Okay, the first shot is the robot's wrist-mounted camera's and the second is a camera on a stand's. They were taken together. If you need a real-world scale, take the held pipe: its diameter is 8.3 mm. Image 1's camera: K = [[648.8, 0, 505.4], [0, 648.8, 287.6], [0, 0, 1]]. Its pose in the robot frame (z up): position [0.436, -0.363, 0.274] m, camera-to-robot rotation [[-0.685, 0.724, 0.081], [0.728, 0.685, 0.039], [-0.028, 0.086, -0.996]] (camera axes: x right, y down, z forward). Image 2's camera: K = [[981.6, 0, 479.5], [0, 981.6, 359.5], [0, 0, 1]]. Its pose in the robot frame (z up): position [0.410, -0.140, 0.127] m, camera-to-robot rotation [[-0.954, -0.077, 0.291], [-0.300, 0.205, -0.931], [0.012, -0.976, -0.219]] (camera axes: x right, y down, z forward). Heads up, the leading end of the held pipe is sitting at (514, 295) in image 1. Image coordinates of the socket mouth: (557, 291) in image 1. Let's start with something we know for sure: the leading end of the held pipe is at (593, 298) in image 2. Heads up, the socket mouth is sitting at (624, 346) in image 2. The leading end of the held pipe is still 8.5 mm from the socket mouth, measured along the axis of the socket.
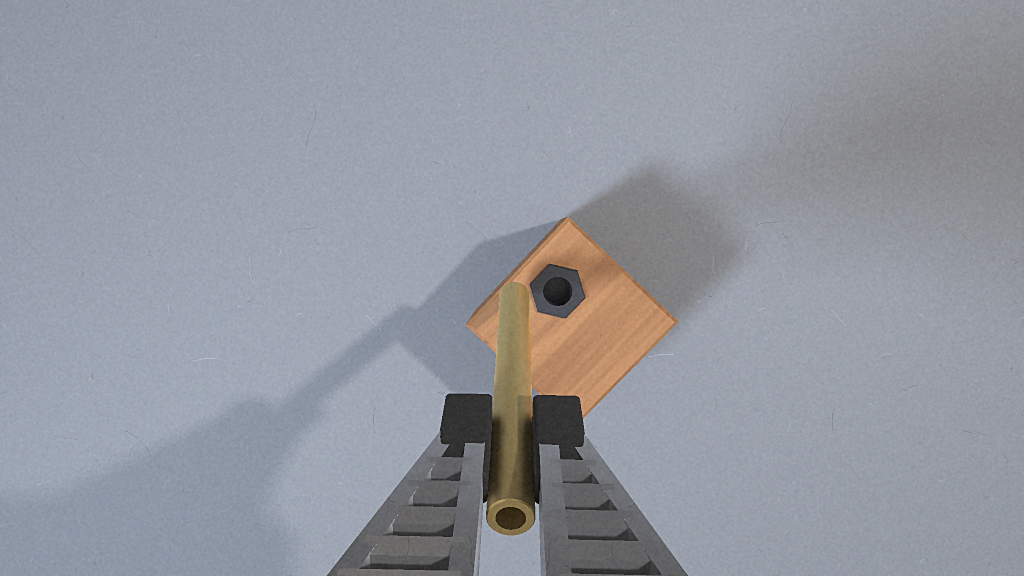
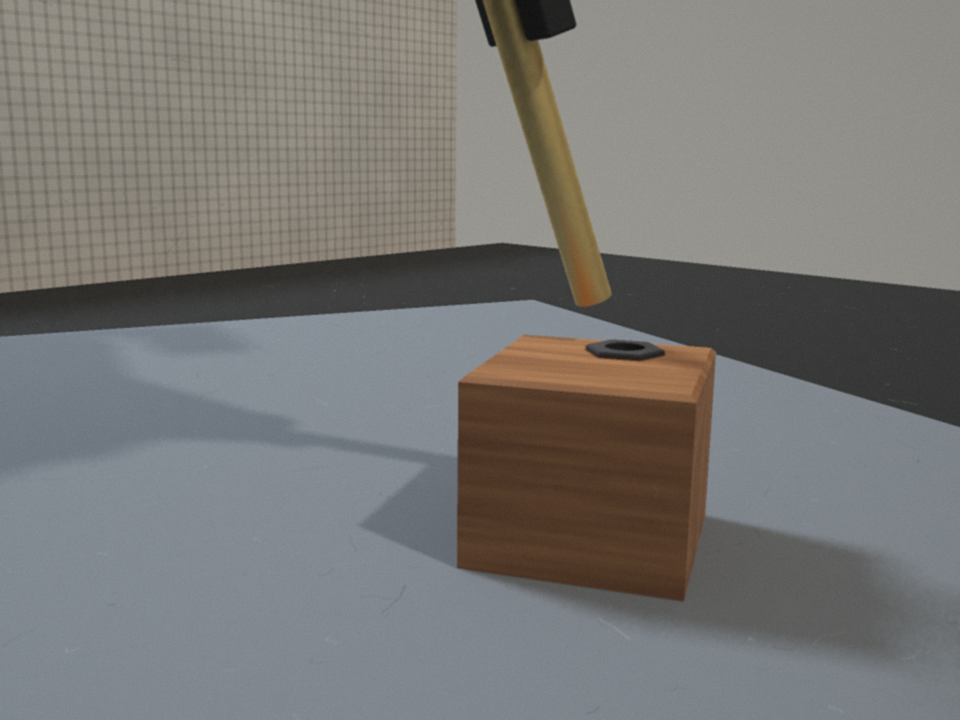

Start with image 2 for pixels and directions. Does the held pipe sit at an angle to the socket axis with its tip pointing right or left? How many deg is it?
Right, 17°
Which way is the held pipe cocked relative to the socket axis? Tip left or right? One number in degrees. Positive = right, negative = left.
17
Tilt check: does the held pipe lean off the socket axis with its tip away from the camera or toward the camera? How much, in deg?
Away, 12°
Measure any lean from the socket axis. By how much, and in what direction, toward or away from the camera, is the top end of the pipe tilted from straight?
12° toward the camera
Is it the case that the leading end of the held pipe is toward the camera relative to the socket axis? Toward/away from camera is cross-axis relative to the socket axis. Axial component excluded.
No
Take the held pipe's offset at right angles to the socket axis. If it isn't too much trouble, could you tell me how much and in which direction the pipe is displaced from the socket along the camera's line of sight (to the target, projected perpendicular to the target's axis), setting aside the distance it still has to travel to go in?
10.3 mm away from the camera
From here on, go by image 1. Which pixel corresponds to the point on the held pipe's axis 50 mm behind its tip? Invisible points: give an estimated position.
(512, 401)
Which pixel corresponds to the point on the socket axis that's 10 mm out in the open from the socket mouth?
(559, 294)
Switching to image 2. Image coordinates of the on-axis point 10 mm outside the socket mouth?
(627, 300)
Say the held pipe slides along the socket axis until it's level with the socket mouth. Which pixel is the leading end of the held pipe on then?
(591, 336)
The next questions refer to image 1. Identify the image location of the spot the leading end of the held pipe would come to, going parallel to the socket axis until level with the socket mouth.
(514, 292)
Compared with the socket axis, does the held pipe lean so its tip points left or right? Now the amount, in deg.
0°
